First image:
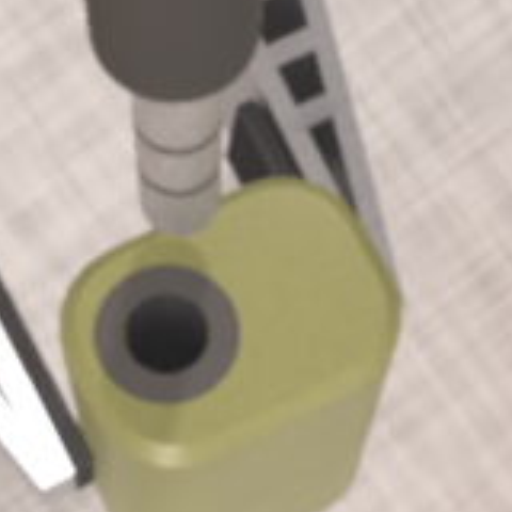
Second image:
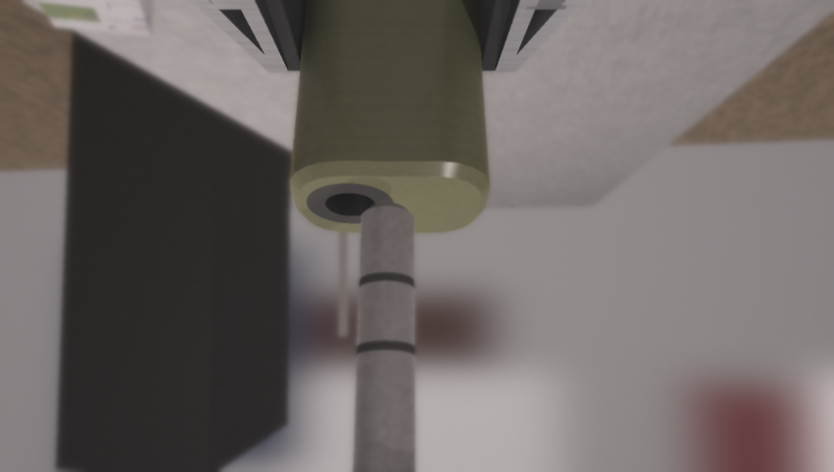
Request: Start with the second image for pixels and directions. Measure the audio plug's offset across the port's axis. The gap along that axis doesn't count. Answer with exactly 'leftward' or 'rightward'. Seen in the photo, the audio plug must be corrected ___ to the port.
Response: leftward
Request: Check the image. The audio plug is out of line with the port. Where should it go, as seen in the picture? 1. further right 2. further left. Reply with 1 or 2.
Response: 2
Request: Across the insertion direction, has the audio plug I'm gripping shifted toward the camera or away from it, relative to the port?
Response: It has shifted toward the camera.
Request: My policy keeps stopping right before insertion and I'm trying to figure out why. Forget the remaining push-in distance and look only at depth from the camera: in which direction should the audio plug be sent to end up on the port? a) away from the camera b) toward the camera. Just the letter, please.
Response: a
